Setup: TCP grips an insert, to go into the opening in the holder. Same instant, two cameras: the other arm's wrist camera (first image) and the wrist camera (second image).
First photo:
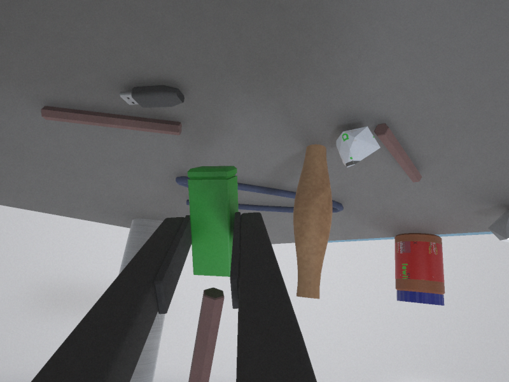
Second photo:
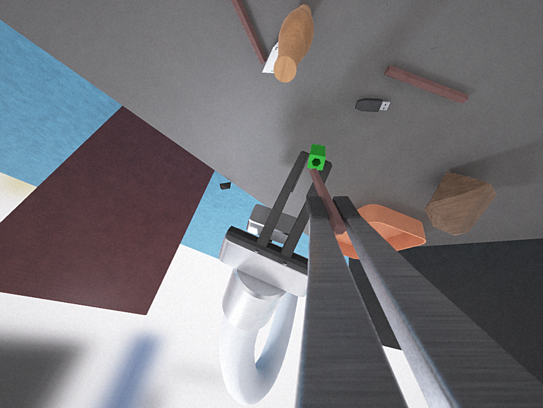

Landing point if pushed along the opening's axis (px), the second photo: (313, 169)
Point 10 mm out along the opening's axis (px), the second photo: (315, 166)
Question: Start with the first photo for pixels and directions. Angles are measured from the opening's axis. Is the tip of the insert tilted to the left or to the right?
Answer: The tip is tilted to the right.
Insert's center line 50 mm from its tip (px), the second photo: (329, 206)
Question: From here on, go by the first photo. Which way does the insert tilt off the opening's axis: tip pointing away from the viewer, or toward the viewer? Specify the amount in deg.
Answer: Toward, 5 degrees
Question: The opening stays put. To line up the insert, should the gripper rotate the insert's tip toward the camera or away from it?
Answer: Rotate the tip 5° away from the camera.
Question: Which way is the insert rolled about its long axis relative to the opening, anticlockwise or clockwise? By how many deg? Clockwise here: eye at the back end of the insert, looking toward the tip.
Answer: Anticlockwise, 6 degrees
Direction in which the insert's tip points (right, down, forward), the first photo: [0.19, -0.96, -0.21]
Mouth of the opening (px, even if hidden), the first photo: (217, 268)
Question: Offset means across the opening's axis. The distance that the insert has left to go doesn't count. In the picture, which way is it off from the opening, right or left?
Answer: left
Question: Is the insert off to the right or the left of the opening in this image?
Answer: The left
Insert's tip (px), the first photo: (214, 292)
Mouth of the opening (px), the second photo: (316, 162)
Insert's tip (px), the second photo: (313, 171)
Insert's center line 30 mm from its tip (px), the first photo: (199, 374)
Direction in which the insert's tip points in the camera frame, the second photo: [0.01, -0.54, 0.84]
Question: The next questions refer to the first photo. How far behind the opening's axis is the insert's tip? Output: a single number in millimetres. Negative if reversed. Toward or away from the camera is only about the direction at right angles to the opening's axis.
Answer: -6.0
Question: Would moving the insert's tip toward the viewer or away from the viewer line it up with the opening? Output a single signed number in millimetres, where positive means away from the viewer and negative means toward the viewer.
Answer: 6.0
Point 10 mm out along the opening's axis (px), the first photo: (218, 297)
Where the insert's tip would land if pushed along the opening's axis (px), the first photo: (213, 276)
